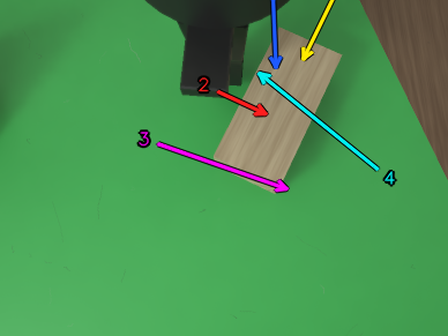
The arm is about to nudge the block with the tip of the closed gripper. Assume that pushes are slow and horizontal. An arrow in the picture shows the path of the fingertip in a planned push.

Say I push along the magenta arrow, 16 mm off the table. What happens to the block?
It slides, and turns counterclockwise by about 45° (seen from above).
